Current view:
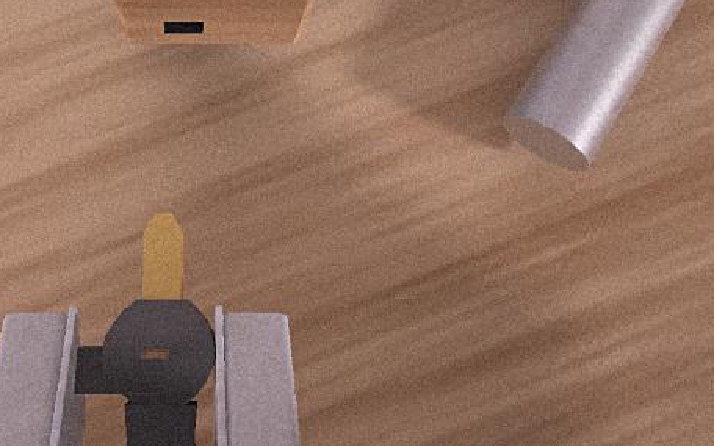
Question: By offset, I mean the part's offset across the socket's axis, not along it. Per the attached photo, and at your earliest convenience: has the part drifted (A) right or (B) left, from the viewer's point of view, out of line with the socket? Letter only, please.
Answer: B
